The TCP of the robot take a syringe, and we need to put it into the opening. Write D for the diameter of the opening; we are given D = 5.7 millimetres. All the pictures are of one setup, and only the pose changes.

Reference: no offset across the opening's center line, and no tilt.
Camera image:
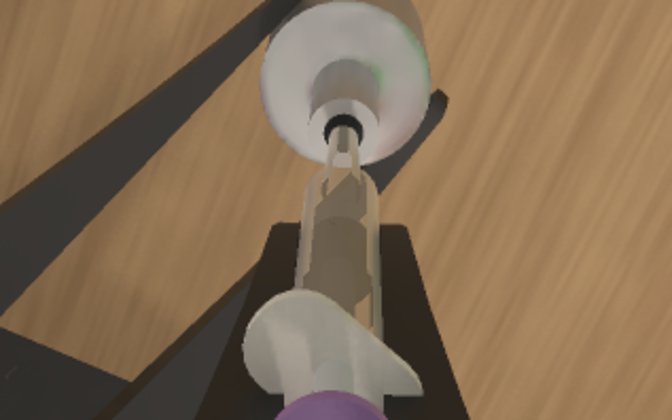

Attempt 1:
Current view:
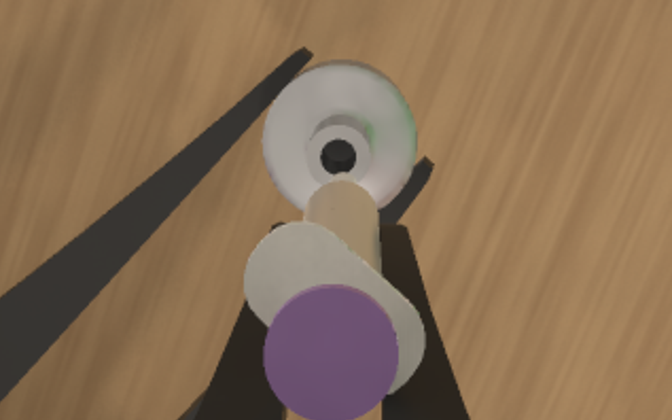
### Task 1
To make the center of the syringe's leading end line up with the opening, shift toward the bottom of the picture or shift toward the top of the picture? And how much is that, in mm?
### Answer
up, 1 mm
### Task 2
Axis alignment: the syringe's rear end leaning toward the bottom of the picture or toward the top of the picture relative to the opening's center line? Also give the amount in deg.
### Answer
down, 2°
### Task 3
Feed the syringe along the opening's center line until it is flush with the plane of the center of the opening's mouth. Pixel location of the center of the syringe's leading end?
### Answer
(344, 166)

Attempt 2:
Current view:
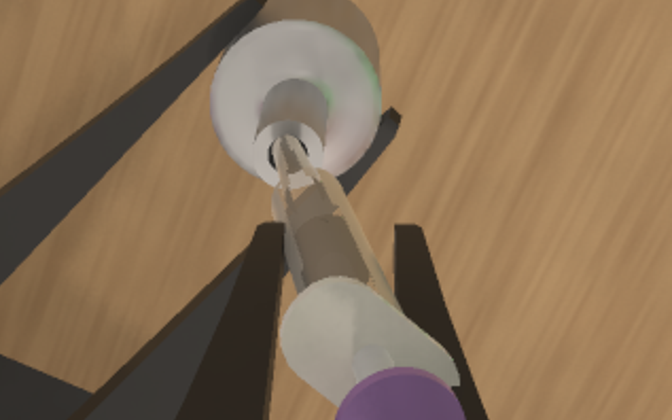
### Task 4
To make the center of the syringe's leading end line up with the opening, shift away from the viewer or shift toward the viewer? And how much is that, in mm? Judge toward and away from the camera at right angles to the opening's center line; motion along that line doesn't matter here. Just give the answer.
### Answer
away, 2 mm
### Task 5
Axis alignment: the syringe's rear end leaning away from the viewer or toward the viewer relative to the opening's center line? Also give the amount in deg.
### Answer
toward, 3°
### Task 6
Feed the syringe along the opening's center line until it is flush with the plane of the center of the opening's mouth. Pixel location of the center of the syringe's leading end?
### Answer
(287, 144)

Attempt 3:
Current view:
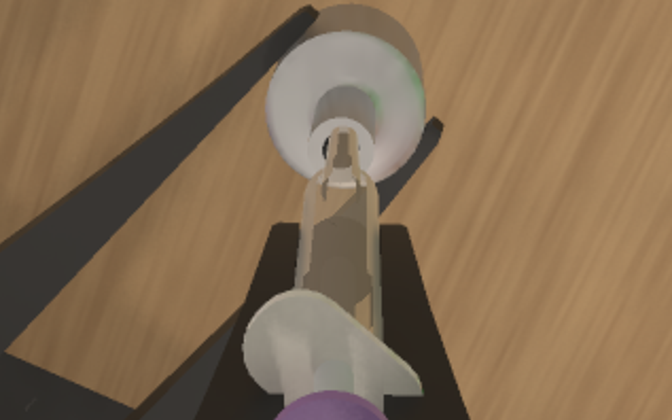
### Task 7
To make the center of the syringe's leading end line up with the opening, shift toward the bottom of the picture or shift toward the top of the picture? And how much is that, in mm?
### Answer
down, 6 mm
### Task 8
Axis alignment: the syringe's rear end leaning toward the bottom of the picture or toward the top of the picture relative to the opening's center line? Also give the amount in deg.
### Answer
down, 3°
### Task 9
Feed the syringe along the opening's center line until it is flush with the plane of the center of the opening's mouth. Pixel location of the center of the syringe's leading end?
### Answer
(347, 110)

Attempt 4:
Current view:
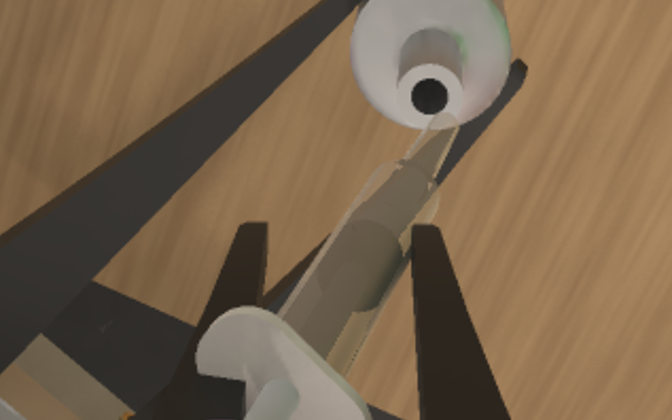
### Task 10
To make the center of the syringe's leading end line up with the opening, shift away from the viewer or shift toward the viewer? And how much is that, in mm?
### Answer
away, 1 mm
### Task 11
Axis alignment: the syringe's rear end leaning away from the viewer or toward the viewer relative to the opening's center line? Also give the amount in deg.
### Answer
away, 3°
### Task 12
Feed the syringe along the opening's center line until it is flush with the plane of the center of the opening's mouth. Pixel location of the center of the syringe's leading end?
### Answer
(444, 88)
